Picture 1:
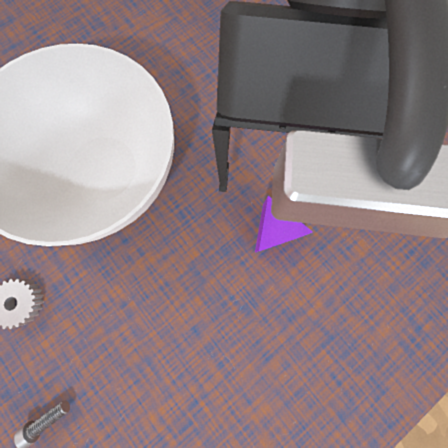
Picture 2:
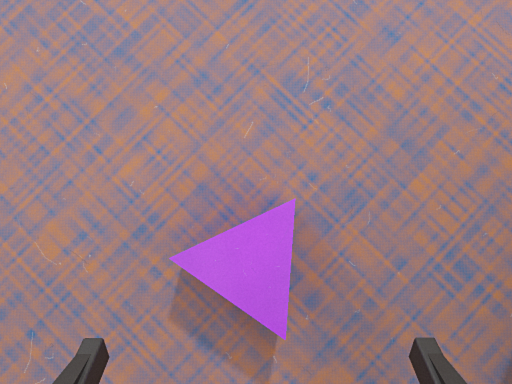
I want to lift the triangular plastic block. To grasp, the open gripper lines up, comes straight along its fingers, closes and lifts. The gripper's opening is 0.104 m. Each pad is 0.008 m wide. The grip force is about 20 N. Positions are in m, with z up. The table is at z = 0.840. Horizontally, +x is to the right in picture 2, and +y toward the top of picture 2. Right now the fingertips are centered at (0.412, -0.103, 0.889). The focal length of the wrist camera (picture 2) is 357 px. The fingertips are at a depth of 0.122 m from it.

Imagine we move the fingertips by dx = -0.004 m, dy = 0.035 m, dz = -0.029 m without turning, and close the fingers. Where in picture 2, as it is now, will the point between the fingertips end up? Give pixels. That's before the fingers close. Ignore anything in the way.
(248, 239)

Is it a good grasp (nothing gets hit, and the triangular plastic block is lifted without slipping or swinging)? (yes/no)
yes

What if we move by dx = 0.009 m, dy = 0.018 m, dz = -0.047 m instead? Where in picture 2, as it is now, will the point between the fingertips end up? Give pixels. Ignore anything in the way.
(276, 274)

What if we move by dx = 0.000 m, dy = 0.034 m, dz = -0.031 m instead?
(258, 242)
